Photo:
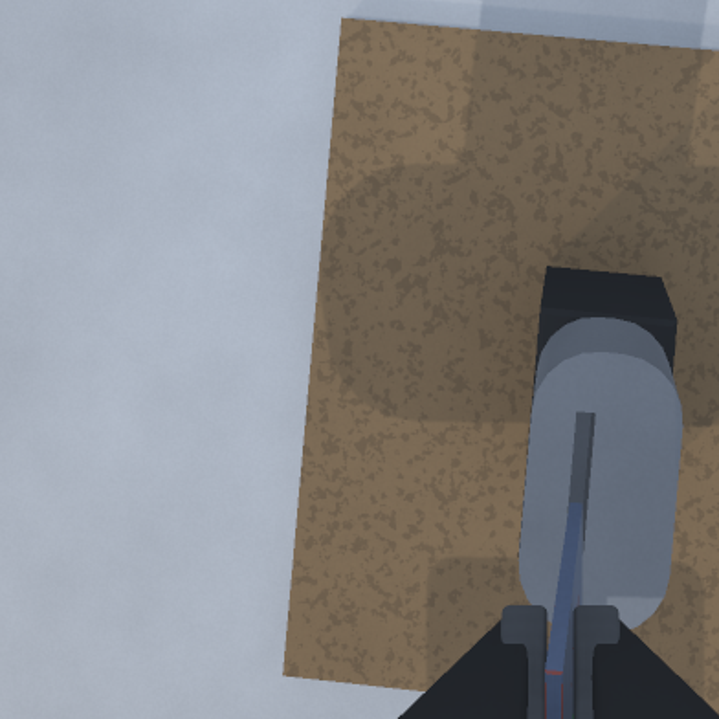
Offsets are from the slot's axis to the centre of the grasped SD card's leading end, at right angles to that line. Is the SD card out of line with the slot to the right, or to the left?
left

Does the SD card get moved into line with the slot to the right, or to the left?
right

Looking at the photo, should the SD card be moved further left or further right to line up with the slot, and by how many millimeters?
Further right, 1 mm

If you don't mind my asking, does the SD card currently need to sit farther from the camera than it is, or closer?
closer

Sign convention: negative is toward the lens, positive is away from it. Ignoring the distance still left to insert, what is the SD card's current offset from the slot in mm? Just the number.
8

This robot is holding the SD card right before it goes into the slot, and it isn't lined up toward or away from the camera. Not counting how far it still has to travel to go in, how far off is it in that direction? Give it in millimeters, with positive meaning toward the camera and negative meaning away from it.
-8 mm

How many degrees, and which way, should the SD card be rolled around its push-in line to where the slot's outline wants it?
5° clockwise.

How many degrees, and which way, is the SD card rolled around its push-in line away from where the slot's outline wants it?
5° counterclockwise.

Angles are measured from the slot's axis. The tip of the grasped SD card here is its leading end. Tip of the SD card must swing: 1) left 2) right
1
